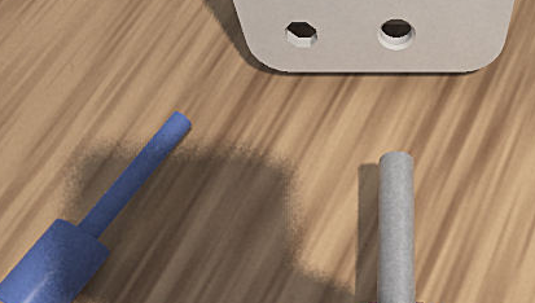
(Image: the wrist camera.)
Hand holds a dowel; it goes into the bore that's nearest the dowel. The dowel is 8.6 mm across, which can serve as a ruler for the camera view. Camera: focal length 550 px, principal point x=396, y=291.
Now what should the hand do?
It's lined up and straight, so slide it straight in.
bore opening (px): x=396, y=34
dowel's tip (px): x=396, y=161
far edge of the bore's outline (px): x=396, y=47
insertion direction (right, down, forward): [0.00, -0.93, 0.37]
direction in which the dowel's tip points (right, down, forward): [0.00, -0.93, 0.37]
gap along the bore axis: 41.5 mm
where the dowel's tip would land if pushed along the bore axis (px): x=396, y=34
